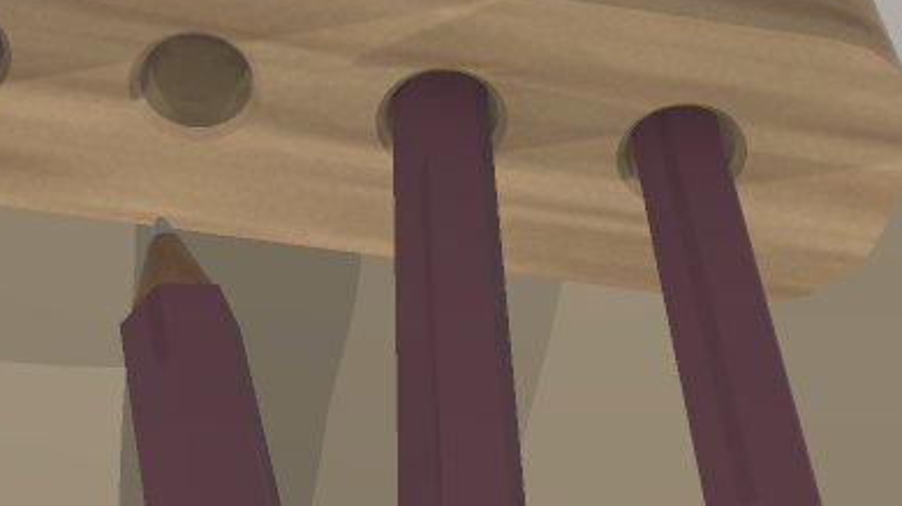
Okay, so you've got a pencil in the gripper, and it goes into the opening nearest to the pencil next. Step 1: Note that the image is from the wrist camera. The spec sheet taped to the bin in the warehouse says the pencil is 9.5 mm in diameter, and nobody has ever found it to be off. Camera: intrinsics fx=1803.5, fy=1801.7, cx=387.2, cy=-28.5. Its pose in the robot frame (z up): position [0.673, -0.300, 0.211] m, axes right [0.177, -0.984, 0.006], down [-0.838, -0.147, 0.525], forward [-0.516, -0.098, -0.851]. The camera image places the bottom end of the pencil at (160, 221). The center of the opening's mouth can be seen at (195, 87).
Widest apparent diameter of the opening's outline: 115 px
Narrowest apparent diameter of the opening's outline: 93 px
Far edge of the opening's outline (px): (188, 132)
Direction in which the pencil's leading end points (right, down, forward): [-0.22, -0.46, 0.86]
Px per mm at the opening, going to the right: 10.7
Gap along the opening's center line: 19.0 mm
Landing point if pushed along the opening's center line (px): (181, 91)
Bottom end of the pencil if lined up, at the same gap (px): (176, 216)

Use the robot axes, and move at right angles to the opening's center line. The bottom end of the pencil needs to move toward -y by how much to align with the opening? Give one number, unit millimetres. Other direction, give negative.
1.3

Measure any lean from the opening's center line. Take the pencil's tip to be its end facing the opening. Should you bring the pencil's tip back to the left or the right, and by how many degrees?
The right, 11°

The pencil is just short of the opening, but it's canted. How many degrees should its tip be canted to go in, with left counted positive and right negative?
-11°

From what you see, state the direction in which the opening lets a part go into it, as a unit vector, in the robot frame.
[0.00, 0.00, -1.00]

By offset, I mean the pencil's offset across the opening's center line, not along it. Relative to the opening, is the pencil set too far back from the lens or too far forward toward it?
Too far back from the lens, 0.8 mm.

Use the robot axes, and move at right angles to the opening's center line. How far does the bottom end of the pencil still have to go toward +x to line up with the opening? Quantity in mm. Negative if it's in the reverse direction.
0.8

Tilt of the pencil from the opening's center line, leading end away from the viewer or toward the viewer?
Away

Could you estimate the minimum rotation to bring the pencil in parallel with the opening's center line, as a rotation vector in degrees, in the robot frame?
[-11, -6, 0]
